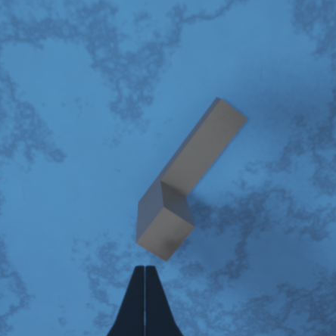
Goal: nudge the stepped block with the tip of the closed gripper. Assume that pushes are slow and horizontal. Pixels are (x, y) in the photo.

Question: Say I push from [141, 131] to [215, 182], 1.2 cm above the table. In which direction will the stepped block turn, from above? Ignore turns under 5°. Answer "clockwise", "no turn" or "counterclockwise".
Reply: clockwise

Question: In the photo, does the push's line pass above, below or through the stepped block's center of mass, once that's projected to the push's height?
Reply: Above it

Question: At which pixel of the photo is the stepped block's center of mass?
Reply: [177, 188]

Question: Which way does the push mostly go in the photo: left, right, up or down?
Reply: right
